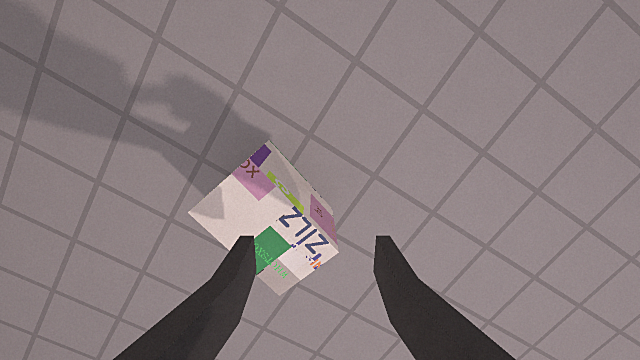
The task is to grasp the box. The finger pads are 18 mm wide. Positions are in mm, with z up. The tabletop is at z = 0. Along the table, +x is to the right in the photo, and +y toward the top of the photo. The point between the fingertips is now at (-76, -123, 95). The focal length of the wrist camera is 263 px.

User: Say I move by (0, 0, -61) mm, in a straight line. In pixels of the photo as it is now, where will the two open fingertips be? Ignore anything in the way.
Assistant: (275, 201) and (354, 201)

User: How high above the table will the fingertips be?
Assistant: 34 mm

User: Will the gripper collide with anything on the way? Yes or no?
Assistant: Yes

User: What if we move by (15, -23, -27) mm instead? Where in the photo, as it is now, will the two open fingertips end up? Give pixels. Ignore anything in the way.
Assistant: (295, 262) and (388, 262)

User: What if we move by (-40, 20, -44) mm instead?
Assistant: (199, 180) and (290, 180)

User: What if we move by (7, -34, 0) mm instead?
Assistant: (276, 317) and (385, 316)

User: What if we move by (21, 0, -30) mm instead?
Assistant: (306, 222) and (401, 222)

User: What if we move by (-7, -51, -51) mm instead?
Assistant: (266, 276) and (343, 276)

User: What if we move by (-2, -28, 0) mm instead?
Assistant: (256, 305) and (367, 305)

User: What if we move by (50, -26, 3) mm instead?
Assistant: (368, 306) and (481, 306)
